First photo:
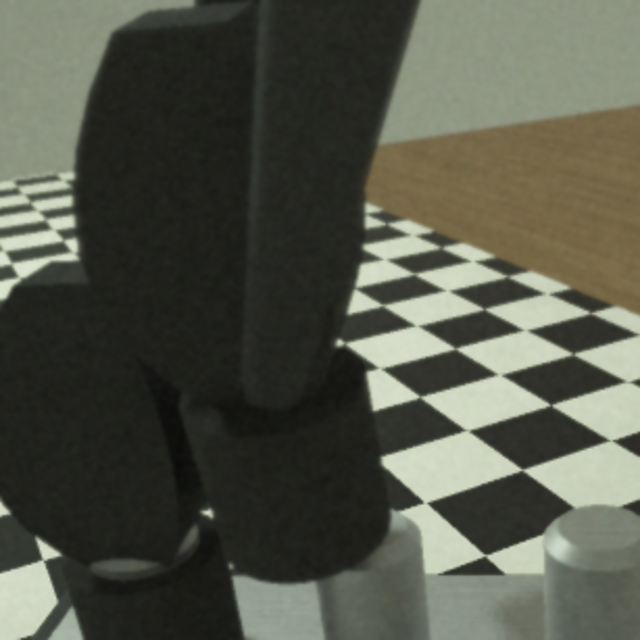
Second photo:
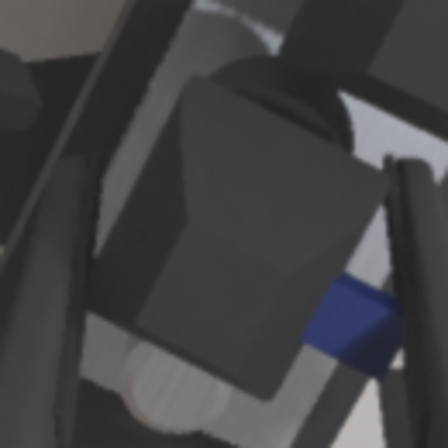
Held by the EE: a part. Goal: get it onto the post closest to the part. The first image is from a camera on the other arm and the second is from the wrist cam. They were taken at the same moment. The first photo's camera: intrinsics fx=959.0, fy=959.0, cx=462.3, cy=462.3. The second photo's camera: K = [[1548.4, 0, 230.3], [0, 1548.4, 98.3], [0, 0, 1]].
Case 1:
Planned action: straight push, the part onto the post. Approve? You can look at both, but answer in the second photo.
No. Swing the part's rear end 5 degrees right and 5 degrees farther from the camera, pivoting on its leading end. Shift the part 1.7 mm right and 8.7 mm farther from the camera. Then slide it straight on.

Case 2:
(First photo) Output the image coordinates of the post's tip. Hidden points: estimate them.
x=364, y=528

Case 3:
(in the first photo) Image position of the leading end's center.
x=307, y=528

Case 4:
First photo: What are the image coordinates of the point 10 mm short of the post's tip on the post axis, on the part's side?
x=357, y=468

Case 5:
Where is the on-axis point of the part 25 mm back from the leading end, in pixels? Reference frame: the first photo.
x=270, y=373

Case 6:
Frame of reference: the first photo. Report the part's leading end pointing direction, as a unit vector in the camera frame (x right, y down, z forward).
[0.09, 0.82, 0.57]

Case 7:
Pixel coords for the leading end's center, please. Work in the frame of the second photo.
x=267, y=140

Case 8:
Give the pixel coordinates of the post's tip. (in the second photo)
x=282, y=190

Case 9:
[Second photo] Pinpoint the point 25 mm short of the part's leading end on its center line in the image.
x=251, y=187

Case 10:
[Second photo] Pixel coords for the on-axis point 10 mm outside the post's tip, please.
x=284, y=215

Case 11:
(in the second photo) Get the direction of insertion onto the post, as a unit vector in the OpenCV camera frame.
[0.01, -0.28, 0.96]

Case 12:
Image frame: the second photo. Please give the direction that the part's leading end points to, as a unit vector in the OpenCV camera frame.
[0.10, -0.20, 0.97]

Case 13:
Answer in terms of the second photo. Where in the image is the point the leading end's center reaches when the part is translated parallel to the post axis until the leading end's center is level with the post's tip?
x=267, y=132

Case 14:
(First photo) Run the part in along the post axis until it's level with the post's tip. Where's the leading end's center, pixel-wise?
x=311, y=550

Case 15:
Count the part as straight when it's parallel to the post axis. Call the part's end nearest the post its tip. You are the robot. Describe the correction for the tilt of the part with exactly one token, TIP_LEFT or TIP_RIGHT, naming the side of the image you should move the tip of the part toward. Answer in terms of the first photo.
TIP_LEFT

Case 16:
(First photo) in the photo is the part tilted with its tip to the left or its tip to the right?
right
